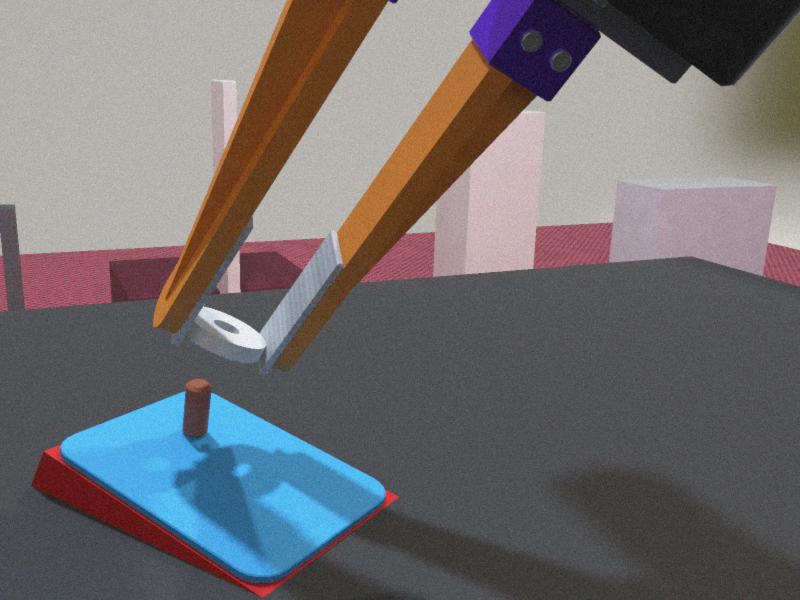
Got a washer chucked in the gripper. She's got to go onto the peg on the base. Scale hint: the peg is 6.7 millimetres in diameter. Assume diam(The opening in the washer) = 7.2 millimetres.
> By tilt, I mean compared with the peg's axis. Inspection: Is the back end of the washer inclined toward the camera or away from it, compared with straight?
The back end is inclined 6° away from the camera.

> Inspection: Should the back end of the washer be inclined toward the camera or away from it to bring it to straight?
The back end should be inclined 6° toward the camera.

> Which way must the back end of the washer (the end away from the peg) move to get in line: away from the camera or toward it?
Toward it

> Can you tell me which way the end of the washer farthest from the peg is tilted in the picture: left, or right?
Right

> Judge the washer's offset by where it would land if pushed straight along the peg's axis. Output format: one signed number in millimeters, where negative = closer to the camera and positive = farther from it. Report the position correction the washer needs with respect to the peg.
2.8

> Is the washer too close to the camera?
Yes.

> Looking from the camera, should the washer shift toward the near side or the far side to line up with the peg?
Far side

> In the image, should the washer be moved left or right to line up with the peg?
Left

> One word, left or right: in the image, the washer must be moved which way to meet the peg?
left

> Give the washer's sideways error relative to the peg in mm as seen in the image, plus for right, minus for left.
+4.1 mm
